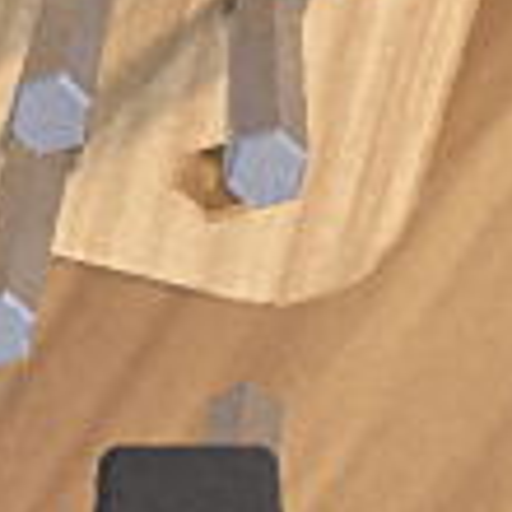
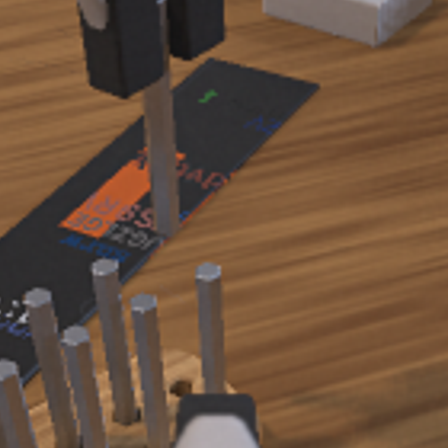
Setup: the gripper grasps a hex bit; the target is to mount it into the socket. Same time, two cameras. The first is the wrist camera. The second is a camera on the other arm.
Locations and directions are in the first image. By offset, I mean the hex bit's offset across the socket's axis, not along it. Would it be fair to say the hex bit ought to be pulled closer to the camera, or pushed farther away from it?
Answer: pulled

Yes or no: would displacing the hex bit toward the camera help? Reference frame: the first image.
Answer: Yes

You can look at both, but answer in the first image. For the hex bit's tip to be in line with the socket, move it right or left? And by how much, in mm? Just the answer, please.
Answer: 2 mm left

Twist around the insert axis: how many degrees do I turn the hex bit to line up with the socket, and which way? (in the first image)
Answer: 14.7°, clockwise
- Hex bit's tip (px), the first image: (246, 418)
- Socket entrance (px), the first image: (214, 181)
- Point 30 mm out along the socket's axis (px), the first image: (207, 347)
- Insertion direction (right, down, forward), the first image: [0.02, -0.38, 0.93]
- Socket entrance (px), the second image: (181, 386)
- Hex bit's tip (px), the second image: (167, 229)
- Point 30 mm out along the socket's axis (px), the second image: (169, 262)
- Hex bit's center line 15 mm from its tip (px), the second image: (161, 155)
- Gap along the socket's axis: 35 mm
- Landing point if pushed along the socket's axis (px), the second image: (180, 375)
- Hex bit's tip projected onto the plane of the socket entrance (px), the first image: (248, 215)
